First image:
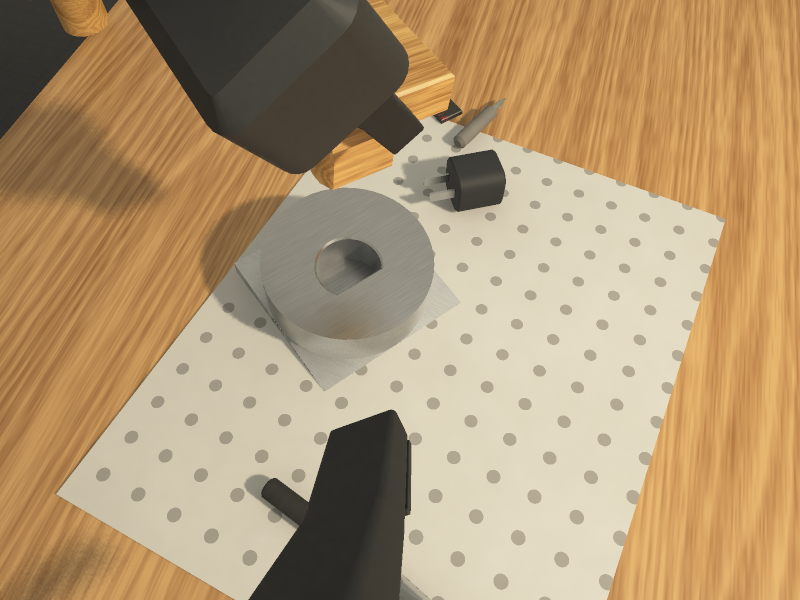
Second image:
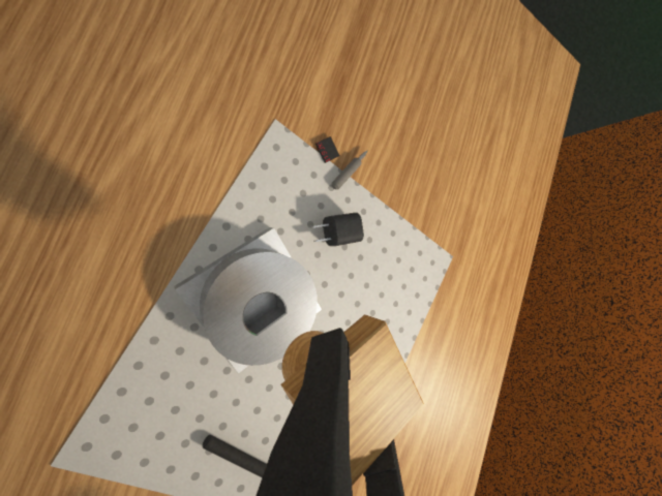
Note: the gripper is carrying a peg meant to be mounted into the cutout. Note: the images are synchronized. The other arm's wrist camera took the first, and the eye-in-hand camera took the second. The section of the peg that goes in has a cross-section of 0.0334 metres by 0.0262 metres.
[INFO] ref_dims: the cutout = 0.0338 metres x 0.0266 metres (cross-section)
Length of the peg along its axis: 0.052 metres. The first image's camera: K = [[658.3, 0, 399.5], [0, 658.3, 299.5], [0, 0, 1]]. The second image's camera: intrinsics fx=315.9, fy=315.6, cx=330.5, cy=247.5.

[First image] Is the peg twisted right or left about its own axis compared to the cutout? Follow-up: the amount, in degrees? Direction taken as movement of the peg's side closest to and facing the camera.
Left, 3°

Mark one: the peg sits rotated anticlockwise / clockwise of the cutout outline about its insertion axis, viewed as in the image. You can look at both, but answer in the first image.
clockwise

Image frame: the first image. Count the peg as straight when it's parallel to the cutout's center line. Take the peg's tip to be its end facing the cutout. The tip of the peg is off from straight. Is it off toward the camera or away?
toward
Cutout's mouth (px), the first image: (349, 266)
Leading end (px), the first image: (350, 161)
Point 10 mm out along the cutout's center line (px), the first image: (349, 256)
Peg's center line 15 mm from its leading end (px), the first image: (352, 133)
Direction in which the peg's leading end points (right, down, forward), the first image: [-0.11, 0.52, 0.85]
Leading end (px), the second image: (310, 361)
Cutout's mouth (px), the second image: (265, 314)
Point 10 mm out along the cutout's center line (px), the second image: (269, 318)
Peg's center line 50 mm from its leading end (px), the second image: (366, 400)
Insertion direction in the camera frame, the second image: [-0.47, -0.11, 0.88]
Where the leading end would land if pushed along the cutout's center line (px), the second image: (265, 314)
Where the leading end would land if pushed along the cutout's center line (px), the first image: (348, 266)

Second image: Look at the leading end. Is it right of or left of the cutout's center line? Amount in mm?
Left, 0.1 mm
